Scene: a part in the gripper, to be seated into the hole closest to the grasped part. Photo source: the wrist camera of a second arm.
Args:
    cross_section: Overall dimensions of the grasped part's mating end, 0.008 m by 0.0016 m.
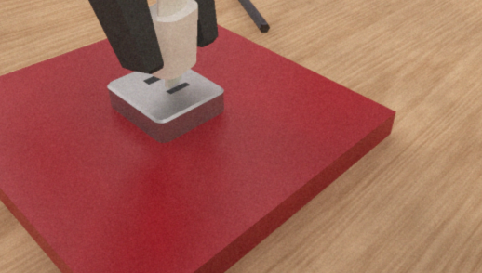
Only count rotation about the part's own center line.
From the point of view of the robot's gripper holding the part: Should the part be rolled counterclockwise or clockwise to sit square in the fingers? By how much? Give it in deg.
Clockwise, 9°
